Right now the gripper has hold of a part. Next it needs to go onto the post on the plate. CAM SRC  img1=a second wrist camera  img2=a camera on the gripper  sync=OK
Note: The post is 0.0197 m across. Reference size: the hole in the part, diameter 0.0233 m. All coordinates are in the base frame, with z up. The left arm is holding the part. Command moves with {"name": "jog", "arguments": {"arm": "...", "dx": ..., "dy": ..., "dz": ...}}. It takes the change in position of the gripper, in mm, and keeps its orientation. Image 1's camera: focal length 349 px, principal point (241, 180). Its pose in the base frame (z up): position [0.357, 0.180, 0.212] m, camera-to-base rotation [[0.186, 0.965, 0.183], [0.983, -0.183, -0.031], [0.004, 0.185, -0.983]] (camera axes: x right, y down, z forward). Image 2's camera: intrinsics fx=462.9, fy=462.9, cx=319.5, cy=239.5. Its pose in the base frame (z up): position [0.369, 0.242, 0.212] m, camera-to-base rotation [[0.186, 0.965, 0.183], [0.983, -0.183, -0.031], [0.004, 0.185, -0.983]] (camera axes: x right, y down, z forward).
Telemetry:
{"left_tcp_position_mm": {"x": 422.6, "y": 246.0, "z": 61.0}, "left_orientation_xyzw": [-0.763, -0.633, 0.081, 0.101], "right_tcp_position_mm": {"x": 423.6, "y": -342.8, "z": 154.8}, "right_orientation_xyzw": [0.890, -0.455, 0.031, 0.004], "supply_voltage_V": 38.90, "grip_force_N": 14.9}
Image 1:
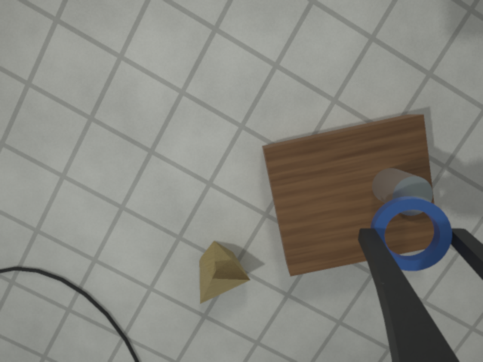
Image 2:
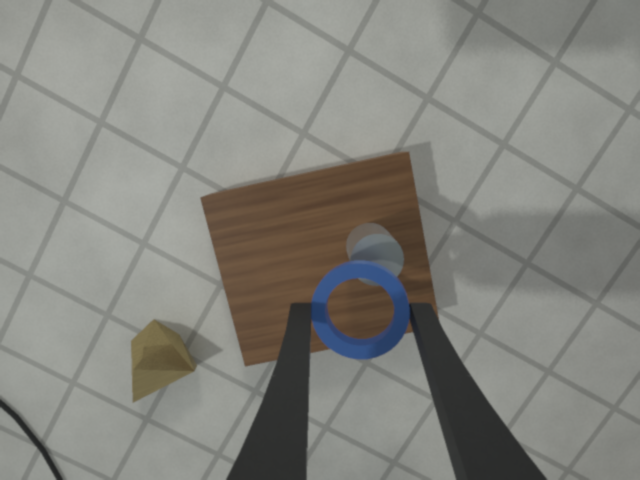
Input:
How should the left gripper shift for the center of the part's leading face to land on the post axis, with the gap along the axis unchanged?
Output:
{"name": "jog", "arguments": {"arm": "left", "dx": -12.5, "dy": 9.4, "dz": 0.0}}

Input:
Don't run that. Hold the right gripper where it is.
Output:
{"name": "jog", "arguments": {"arm": "right", "dx": 0.0, "dy": 0.0, "dz": 0.0}}
